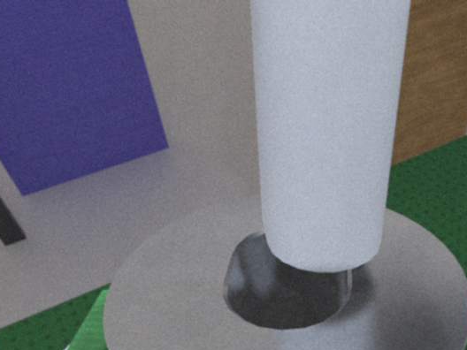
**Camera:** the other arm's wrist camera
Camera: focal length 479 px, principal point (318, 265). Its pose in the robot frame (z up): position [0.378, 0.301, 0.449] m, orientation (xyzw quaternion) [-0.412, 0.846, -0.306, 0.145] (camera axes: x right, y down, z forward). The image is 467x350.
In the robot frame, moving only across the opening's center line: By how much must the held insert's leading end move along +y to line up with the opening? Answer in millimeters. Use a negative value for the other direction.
10.8

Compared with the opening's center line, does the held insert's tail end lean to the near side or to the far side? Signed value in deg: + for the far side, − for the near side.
1

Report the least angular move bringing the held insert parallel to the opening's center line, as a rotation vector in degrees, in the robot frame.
[-1, 0, 0]

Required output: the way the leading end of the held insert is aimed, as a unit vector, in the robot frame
[-0.18, 0.16, -0.97]

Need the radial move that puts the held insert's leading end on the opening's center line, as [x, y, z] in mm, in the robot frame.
[-1.6, 10.8, 1.8]

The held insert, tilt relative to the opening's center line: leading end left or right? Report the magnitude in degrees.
left, 1°

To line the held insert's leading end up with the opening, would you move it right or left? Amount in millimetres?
left, 7.7 mm

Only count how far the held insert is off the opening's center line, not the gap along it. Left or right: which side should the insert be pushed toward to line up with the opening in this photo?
left

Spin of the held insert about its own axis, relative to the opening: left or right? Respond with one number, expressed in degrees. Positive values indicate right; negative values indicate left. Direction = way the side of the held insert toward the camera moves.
14

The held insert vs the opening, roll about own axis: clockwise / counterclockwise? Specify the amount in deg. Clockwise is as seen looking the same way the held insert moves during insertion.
counterclockwise, 14°

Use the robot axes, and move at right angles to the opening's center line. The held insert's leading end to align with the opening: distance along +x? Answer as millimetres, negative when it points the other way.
-1.6

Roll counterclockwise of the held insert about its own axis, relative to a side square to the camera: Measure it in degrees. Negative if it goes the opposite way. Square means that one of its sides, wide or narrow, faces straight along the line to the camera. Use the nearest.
12

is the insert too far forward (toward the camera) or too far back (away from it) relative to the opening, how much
too far back, 7.9 mm

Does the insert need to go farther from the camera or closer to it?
Closer to the camera, by 7.9 mm.
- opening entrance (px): (289, 269)
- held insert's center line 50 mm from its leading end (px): (325, 11)
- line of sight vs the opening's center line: 52°
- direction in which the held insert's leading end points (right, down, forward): [-0.02, 0.80, 0.60]
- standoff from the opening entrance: 6.7 mm
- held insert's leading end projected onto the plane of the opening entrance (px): (319, 250)
